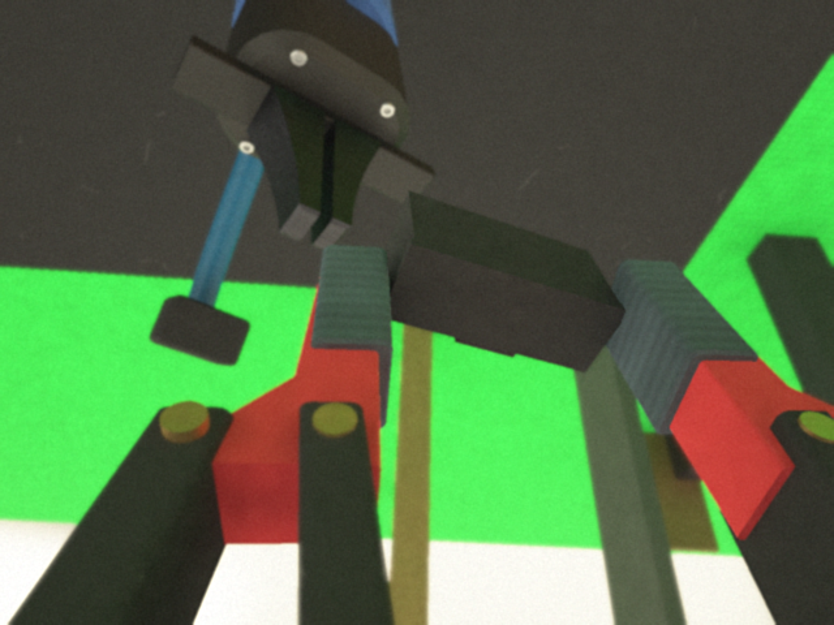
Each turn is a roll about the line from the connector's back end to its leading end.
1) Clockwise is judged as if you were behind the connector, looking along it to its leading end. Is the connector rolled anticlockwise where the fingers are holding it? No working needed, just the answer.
no
